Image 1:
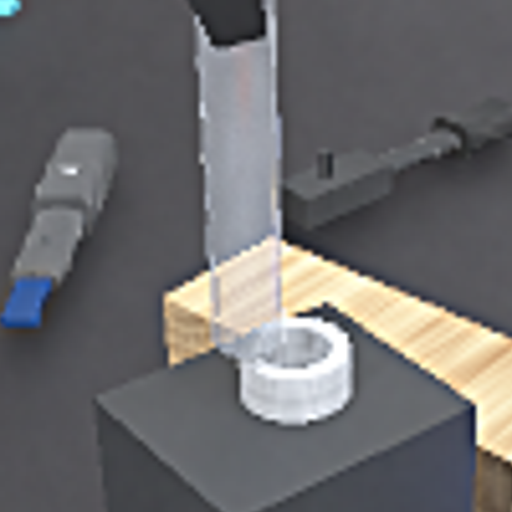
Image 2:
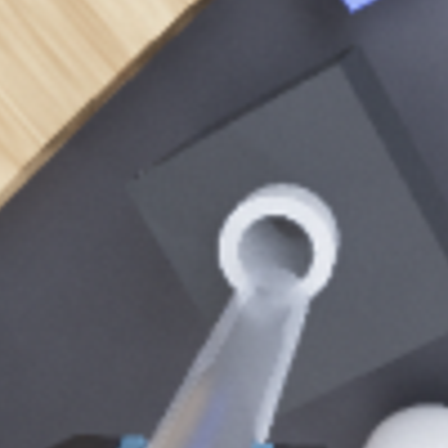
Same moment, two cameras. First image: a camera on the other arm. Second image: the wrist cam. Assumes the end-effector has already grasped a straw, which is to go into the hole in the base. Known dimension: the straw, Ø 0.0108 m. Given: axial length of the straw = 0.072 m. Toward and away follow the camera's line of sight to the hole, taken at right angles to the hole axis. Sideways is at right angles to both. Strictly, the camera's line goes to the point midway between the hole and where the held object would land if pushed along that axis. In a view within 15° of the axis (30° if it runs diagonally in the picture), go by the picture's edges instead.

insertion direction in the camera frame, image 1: [-0.02, 0.85, 0.52]
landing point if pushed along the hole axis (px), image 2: (274, 296)
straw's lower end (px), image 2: (272, 301)
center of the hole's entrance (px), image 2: (275, 252)
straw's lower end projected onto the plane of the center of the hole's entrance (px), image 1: (249, 350)
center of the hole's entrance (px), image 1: (294, 347)
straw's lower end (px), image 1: (248, 338)

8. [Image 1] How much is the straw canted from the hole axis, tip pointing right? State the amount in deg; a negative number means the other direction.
-1
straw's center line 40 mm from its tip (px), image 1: (238, 100)
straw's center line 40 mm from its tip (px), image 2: (224, 409)

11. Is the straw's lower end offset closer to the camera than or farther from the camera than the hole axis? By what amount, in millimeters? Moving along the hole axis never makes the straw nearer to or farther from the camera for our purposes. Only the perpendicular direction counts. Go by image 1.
closer, 0.1 mm

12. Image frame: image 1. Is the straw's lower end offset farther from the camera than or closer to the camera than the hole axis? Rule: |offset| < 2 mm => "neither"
neither
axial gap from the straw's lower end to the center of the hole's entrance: 2.1 mm
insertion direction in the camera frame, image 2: [0.02, -0.24, 0.97]
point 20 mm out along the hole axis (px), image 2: (254, 293)
